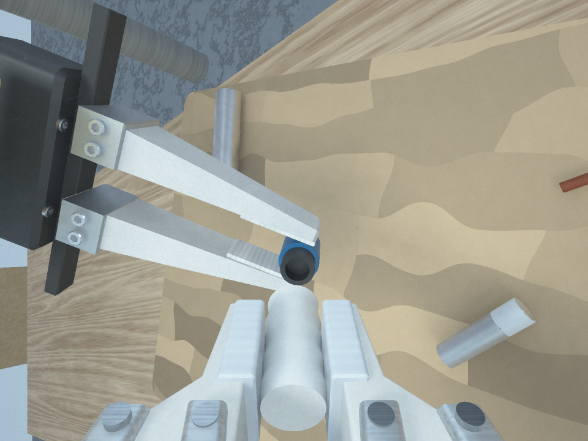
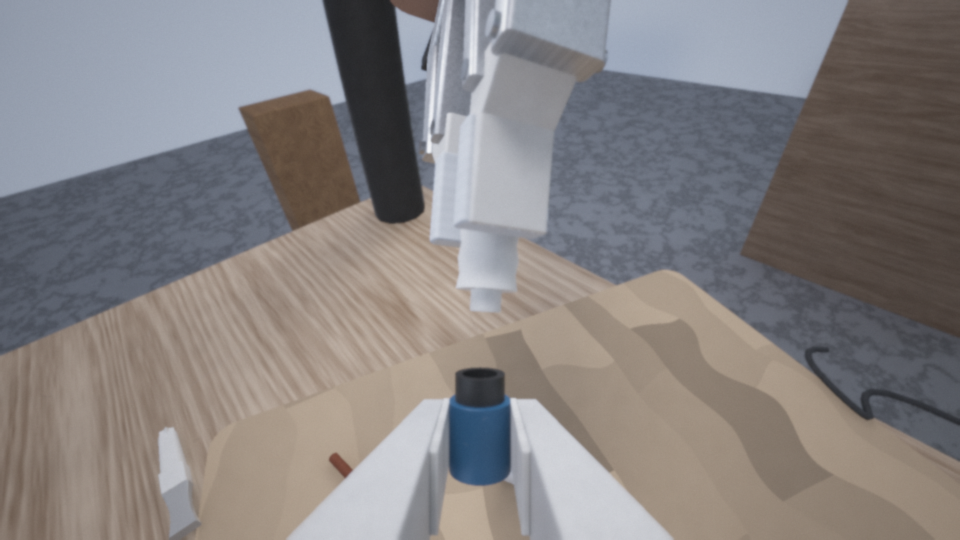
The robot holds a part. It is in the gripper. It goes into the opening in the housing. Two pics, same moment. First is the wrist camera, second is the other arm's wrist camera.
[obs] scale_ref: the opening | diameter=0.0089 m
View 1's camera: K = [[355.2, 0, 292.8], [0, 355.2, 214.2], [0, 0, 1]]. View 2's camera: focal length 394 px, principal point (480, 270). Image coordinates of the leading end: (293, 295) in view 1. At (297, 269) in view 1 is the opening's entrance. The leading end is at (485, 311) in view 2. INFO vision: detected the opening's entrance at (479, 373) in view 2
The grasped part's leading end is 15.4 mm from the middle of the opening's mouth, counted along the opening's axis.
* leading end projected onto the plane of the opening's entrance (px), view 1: (297, 273)
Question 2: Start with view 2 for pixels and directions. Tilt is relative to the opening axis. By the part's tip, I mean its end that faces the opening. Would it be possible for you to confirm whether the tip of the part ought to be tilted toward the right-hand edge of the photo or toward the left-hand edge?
It ought to be tilted toward the right-hand edge.
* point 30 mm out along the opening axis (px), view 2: (479, 253)
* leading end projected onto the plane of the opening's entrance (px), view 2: (485, 372)
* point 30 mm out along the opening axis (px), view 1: (288, 317)
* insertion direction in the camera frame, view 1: [0.09, -0.30, 0.95]
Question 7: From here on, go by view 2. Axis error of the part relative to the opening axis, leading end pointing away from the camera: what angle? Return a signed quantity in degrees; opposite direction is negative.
-7
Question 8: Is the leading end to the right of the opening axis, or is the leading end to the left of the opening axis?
right
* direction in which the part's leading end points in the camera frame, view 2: [-0.06, 0.99, -0.12]
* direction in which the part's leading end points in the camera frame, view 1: [0.00, -0.39, 0.92]
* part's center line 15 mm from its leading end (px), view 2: (488, 253)
